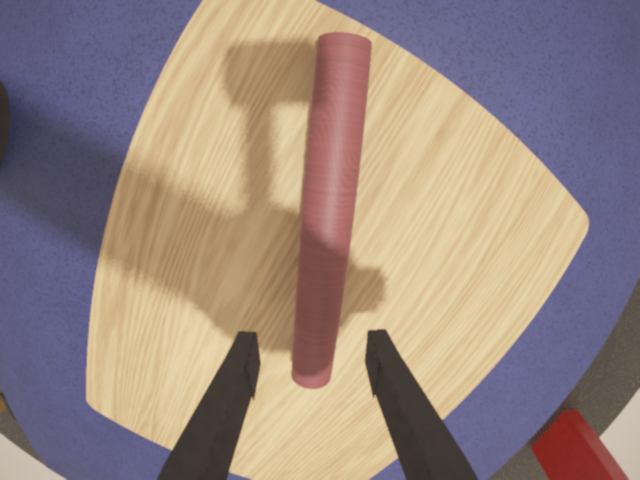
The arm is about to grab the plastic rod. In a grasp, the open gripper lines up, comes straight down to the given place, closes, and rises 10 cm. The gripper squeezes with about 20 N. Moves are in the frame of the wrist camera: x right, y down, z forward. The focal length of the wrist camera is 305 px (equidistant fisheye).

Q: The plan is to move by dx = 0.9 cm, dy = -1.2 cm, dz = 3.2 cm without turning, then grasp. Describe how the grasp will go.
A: It's held firmly, and lifts cleanly.

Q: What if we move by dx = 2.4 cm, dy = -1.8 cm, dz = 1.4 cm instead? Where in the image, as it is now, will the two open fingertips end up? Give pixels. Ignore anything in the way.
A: (306, 309) and (404, 306)

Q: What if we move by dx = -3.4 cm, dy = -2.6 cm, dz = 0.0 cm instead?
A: (193, 296) and (298, 297)
